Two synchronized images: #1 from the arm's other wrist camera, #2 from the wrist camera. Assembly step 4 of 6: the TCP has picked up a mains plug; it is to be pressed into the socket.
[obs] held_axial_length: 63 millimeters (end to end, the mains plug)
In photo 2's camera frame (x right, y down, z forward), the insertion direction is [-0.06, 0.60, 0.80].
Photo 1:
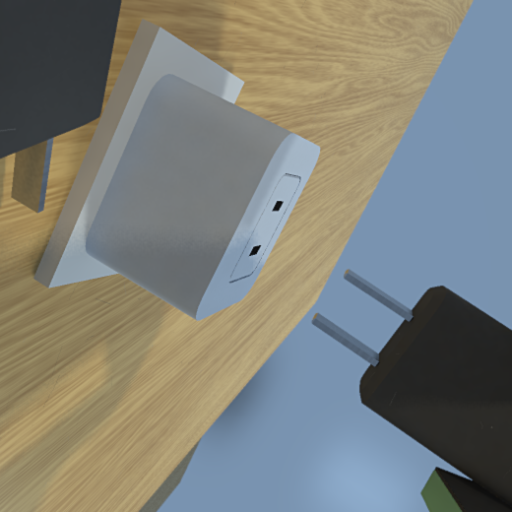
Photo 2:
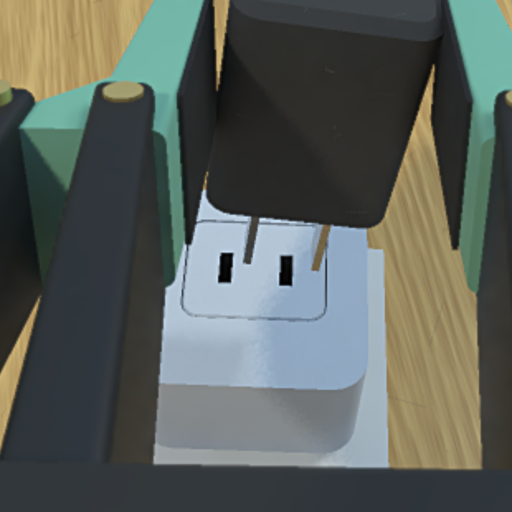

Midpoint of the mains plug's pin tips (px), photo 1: (329, 295)
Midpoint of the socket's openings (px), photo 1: (266, 228)
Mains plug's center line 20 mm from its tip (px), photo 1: (404, 345)
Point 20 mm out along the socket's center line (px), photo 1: (336, 266)
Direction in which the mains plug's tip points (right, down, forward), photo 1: [-0.81, -0.56, 0.15]
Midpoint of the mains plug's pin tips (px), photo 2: (281, 255)
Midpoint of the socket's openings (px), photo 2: (256, 269)
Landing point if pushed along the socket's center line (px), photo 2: (278, 315)
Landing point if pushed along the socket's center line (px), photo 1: (245, 248)
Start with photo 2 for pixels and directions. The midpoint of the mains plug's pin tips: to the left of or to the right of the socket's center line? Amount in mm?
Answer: 5 mm right
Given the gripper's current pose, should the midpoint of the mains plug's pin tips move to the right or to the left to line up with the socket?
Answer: Left
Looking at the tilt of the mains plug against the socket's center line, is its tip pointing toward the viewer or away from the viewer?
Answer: Toward
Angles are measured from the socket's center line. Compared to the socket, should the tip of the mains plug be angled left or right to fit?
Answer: Right.
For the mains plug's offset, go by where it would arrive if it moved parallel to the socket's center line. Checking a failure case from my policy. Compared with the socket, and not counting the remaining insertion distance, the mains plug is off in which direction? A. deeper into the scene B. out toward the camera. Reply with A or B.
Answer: B
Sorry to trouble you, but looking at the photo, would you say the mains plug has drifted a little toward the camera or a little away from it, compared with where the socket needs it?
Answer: toward
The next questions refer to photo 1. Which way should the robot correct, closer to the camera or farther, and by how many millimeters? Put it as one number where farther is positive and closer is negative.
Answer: +10 mm
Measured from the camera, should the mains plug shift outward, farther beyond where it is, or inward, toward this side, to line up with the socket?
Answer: Outward
